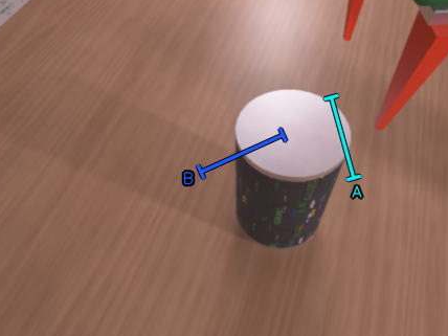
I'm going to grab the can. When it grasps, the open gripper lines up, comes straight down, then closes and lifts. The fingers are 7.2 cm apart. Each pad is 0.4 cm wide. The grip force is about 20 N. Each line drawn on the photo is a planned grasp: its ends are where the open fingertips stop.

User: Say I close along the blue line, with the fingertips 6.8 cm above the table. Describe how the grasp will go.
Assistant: A finger hits the can on the way in.
